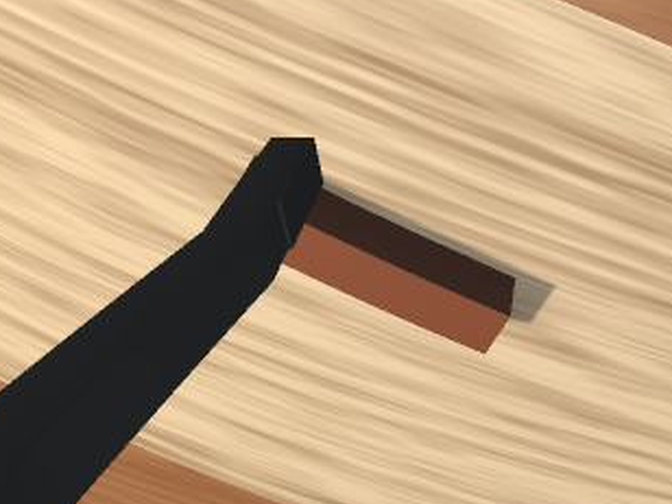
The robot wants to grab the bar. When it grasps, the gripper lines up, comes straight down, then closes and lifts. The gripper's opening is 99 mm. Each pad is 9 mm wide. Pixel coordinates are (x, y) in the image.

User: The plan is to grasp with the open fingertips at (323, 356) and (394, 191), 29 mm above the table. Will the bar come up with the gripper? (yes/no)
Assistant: no
